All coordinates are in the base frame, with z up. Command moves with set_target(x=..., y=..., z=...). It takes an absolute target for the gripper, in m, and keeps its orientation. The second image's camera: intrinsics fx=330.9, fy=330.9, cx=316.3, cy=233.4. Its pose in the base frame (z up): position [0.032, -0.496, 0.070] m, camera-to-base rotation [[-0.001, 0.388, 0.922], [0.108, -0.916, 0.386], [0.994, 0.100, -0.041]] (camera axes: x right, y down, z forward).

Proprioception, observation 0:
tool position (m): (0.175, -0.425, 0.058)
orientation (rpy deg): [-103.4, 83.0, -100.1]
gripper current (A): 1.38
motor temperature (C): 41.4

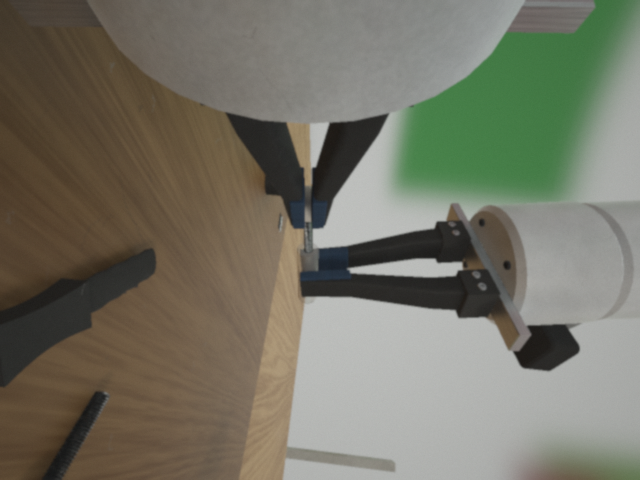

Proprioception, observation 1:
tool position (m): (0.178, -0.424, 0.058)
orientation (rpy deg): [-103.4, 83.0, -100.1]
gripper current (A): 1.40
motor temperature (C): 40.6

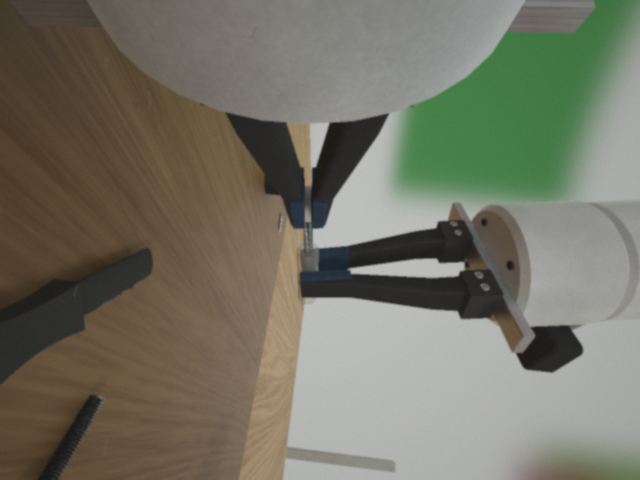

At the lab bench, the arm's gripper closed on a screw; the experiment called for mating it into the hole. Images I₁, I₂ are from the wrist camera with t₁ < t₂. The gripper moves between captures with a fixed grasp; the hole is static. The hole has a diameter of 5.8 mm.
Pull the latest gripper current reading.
1.40 A

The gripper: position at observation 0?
(0.175, -0.425, 0.058)

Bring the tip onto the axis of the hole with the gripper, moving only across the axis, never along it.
set_target(x=0.179, y=-0.422, z=0.057)
